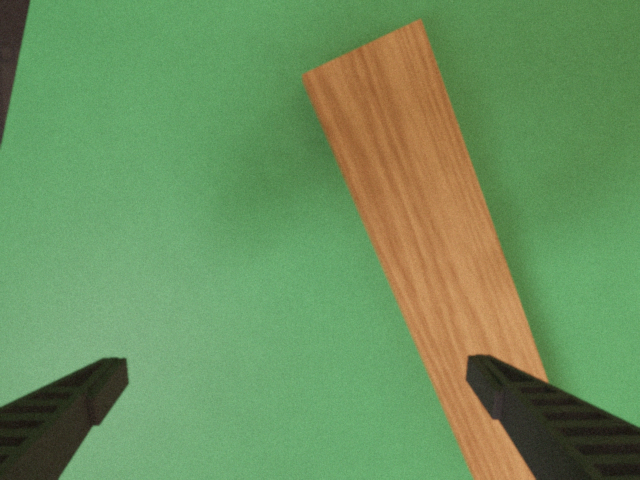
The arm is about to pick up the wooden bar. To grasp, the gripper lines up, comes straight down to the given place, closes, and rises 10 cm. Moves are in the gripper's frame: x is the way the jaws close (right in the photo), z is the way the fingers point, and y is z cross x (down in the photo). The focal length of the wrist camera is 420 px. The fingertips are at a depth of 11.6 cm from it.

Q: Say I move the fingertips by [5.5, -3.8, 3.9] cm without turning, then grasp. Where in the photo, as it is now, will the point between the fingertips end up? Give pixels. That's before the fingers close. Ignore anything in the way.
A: [457, 212]

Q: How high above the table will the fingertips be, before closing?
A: 0.7 cm

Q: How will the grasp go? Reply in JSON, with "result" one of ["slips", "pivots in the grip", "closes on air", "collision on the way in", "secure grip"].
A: {"result": "secure grip"}

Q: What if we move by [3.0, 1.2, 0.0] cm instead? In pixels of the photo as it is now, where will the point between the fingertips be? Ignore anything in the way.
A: [405, 404]
